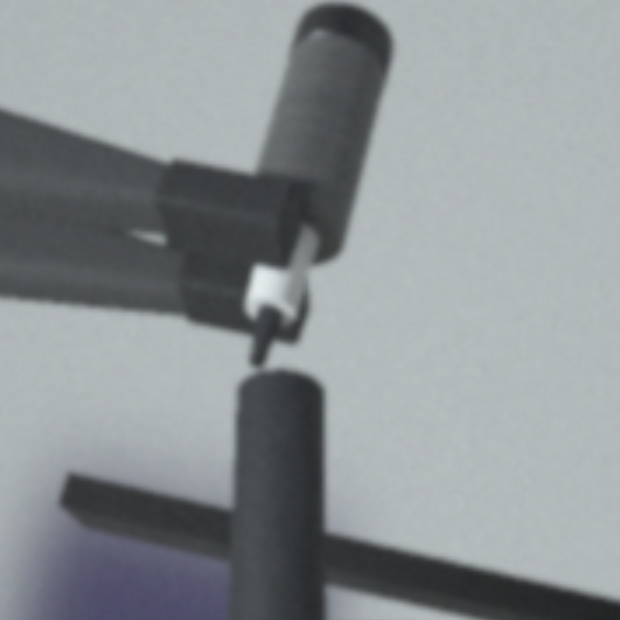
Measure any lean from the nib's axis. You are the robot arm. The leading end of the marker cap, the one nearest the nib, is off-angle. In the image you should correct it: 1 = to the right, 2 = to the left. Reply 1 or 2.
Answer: 1
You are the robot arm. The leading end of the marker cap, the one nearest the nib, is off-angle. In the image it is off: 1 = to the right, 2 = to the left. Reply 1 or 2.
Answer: 2
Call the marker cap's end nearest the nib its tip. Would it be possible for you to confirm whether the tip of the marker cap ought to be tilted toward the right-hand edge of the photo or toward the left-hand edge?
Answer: It ought to be tilted toward the right-hand edge.
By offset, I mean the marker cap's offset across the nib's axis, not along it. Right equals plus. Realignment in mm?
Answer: -3.8 mm
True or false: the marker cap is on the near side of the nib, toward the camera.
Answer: False
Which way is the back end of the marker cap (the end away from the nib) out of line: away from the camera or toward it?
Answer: Toward it
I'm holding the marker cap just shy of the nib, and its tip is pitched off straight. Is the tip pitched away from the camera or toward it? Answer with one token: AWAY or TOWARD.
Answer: AWAY
